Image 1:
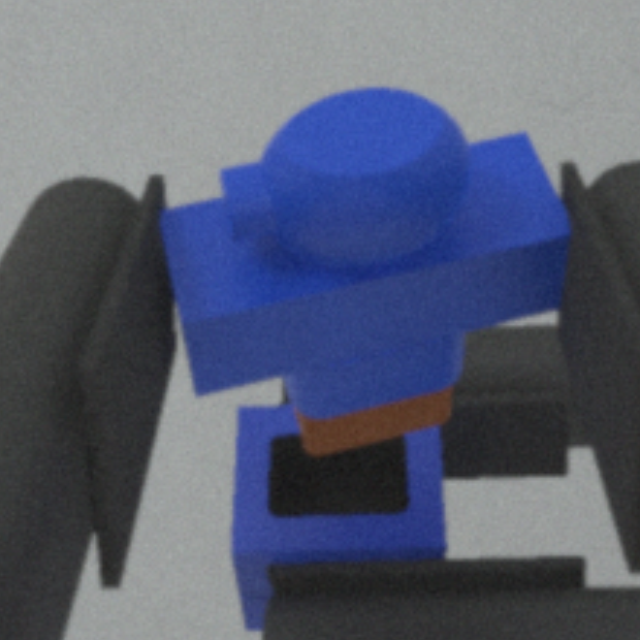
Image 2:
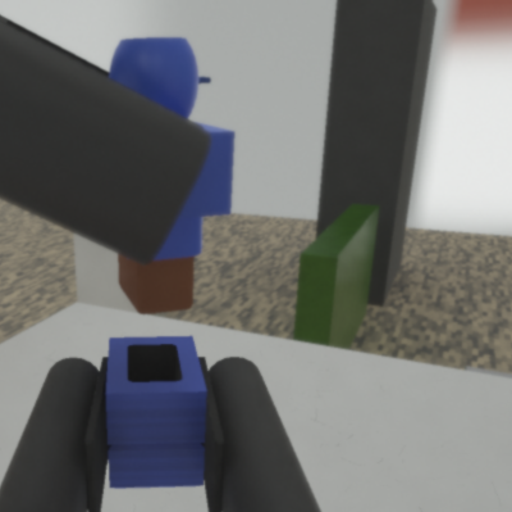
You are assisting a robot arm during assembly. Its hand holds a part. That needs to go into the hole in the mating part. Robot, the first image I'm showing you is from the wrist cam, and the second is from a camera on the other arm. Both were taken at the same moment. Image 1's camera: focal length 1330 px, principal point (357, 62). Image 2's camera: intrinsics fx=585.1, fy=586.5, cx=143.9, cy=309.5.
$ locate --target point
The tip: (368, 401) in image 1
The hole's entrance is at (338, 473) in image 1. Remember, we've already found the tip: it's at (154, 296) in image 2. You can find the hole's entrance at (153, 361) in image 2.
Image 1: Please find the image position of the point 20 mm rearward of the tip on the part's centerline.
(366, 299)
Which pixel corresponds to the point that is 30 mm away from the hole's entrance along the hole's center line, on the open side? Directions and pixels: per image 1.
(329, 335)
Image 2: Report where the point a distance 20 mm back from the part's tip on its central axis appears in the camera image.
(153, 195)
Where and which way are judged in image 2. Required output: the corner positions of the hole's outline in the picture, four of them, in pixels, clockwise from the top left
(127, 344), (176, 343), (183, 381), (127, 382)
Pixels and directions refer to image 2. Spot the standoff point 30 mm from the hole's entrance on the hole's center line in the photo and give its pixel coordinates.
(153, 224)
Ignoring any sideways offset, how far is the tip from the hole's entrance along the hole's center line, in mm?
16 mm
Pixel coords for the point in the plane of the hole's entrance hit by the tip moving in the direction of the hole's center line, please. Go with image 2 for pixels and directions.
(154, 370)
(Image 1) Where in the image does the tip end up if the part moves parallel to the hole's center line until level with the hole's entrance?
(370, 472)
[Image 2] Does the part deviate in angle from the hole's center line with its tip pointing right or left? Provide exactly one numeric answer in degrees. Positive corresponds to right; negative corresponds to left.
0
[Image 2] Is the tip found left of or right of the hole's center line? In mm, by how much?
0 mm
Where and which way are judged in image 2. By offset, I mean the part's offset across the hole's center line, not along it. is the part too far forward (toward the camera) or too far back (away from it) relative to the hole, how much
too far forward, 4 mm
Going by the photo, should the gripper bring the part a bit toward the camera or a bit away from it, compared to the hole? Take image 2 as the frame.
A bit away from the camera, 4 mm.
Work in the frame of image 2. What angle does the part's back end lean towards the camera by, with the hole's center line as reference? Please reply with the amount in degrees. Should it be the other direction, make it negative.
0
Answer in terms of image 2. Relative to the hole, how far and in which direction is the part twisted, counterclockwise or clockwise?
It's twisted 14° counterclockwise.
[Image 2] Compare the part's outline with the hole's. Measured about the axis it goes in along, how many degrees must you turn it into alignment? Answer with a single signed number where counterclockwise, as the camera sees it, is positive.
-14 degrees
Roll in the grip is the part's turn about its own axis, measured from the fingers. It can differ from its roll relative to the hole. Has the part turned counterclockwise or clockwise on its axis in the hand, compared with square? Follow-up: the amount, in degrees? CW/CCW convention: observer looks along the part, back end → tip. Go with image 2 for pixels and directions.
Counterclockwise, 14°
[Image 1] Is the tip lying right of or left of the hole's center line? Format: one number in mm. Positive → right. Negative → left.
4
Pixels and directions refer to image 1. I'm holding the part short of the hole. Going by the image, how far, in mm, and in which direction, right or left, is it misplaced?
4 mm, right
